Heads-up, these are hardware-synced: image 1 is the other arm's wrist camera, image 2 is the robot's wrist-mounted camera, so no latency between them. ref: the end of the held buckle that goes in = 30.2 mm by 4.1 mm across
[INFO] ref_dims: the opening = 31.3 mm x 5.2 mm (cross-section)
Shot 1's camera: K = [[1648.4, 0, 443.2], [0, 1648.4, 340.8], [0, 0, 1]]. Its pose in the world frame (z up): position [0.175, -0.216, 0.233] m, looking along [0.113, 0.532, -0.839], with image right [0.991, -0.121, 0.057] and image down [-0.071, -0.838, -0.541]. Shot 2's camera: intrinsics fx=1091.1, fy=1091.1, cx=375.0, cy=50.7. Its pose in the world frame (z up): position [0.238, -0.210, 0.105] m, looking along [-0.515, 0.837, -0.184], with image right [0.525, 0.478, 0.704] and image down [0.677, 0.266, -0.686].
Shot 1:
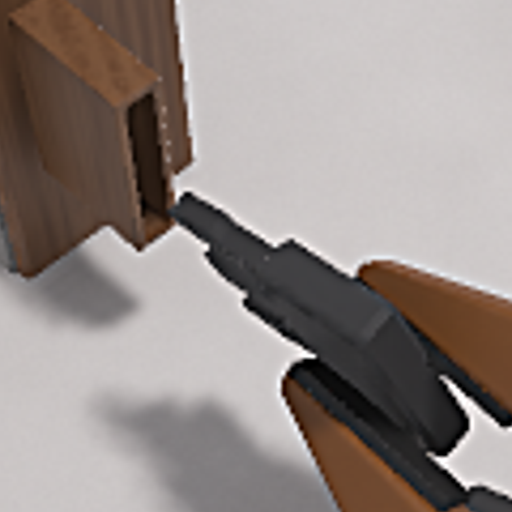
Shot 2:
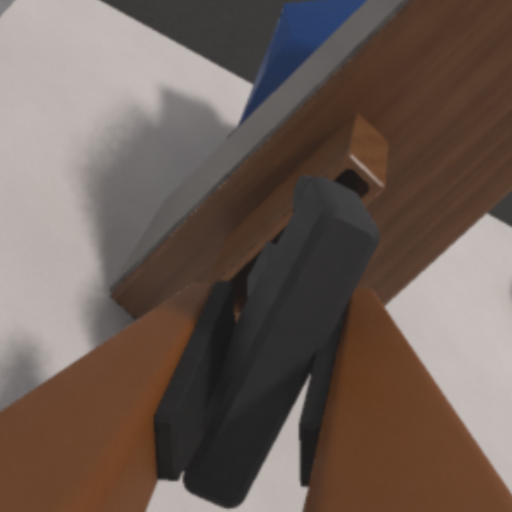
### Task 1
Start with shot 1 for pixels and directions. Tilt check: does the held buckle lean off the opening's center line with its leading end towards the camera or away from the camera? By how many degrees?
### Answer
Away, 12 deg
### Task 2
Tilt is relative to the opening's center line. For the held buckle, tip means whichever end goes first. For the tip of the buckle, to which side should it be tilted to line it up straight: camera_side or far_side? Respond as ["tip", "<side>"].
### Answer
["tip", "camera_side"]
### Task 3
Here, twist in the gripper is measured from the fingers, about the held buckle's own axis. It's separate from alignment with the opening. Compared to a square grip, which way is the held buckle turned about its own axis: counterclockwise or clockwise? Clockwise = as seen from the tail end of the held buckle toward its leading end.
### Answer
Clockwise
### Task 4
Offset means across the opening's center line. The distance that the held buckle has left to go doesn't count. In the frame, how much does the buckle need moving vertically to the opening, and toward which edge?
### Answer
2.5 mm, toward the top edge
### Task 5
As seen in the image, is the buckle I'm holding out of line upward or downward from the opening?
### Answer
downward
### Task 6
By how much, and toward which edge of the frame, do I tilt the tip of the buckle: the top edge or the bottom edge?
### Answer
5° toward the top edge
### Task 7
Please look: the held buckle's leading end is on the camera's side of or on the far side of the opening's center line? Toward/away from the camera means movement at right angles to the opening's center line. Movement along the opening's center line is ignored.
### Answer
Camera's side
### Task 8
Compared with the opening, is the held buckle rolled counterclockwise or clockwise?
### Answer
Counterclockwise
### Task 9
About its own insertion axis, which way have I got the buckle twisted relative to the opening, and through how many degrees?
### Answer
Counterclockwise, through 16 degrees.
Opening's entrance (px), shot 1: (149, 169)
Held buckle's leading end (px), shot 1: (219, 253)
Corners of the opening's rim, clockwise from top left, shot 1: (124, 108), (153, 88), (171, 224), (145, 243)
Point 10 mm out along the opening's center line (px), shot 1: (195, 209)
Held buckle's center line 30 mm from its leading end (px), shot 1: (368, 353)
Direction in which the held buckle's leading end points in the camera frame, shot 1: [-0.72, -0.46, 0.52]
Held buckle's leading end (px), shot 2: (270, 265)
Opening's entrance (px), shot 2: (292, 242)
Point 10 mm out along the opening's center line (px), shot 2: (285, 268)
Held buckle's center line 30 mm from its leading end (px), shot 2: (278, 332)
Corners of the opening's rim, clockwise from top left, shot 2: (214, 294), (349, 165), (372, 188), (237, 315)
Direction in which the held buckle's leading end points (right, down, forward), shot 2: [-0.13, -0.06, 0.99]
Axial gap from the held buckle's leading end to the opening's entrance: 19.8 mm
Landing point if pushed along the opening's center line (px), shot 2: (286, 213)
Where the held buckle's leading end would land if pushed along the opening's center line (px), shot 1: (126, 172)
